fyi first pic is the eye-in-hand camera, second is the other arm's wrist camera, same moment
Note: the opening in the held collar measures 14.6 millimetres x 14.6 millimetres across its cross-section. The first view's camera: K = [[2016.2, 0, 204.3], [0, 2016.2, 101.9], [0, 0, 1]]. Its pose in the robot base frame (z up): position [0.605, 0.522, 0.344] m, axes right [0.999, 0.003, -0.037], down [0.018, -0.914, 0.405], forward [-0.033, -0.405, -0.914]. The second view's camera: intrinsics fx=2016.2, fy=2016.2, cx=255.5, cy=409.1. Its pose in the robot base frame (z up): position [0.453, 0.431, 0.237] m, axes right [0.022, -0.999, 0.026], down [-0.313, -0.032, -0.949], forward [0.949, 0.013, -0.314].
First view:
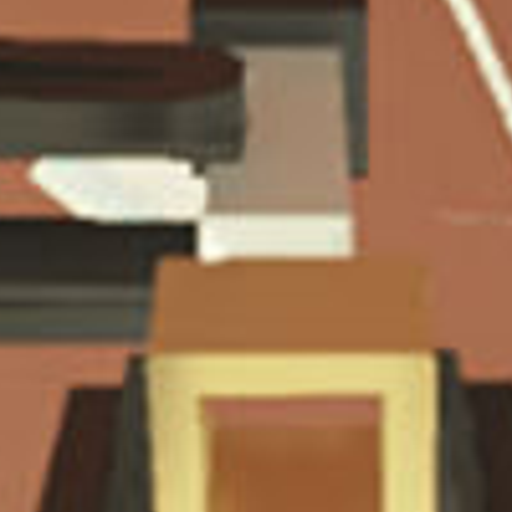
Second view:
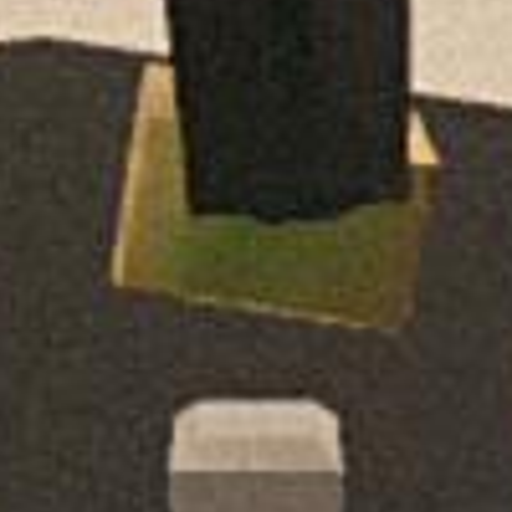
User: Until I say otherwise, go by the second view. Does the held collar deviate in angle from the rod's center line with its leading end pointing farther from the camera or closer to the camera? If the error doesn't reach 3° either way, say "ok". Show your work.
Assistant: If it were straight, the held collar would be seen about 76° from end-on
It's seen about 75° from end-on
Its tail end leans 76 - 75 = 1° closer to the camera, so its leading end points farther from the camera
Answer: ok
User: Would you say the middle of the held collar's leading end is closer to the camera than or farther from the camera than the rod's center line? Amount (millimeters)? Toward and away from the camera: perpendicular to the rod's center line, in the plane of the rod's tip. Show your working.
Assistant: The second view: leading end at [255, 271], rod at [255, 418]
The first view: leading end at [294, 360], rod at [276, 294]
Let g be the gap along the axis, d the offset away from the second view's camera, and s the offset to the right in the second view
s ≈ 0.0 mm
In the second view it looks 11.6 mm out along the axis: 0.95 g + 0.32 d = 11.6
In the first view it looks 1.6 mm across the axis (right is positive): 1.0 d + 0.01 s = 1.6
Solving: g = 11.7 mm, d = 1.6 mm
Answer: Farther, 1.6 mm
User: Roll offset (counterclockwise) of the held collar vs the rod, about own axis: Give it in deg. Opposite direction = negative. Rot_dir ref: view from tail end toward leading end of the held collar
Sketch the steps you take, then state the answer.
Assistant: Across its leading end, its midline runs from [117, 248] to [393, 293]
Matched to the rod, that would run from [117, 247] to [393, 293]
So it's rolled about 1° counterclockwise
Answer: 1
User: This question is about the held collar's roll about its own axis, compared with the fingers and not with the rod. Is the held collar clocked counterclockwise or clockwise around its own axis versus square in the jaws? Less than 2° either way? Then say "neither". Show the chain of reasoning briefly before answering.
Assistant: Across its leading end, its midline runs from [117, 248] to [393, 293]
Square in the fingers, that would run from [117, 248] to [393, 293]
So it's rolled about 0°
Answer: neither
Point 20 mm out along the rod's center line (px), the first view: [275, 411]
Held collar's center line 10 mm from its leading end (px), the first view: [293, 440]
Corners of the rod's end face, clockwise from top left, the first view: [224, 248], [328, 248], [328, 340], [225, 340]
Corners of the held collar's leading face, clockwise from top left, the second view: [123, 214], [382, 257], [405, 334], [109, 286]
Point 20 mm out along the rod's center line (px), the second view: [255, 171]
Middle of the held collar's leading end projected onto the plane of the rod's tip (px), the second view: [255, 412]
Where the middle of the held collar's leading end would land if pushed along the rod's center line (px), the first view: [294, 294]
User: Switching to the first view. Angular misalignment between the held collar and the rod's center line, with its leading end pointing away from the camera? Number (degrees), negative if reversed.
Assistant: -10
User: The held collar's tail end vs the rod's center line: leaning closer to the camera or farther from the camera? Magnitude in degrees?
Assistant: Farther, 10°
